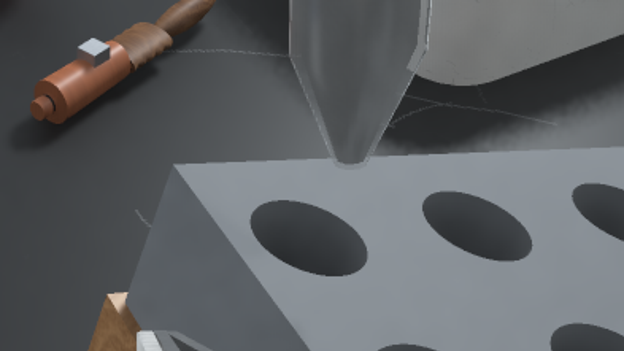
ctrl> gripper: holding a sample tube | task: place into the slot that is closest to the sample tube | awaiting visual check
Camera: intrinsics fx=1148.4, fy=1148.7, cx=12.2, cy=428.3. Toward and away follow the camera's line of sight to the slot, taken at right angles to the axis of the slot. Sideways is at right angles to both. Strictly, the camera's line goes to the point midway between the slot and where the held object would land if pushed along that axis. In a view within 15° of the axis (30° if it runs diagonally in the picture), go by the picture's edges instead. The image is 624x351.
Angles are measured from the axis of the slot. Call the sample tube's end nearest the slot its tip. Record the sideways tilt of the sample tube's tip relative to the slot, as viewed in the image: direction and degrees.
Right, 21°
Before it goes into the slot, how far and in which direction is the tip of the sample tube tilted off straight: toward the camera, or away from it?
2° toward the camera
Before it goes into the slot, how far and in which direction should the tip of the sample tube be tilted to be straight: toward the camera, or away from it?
2° away from the camera
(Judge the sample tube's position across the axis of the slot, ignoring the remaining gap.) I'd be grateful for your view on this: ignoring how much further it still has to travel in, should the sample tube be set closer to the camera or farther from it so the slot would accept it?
farther
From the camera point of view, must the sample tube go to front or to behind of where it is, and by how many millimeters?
To behind, 7.0 mm
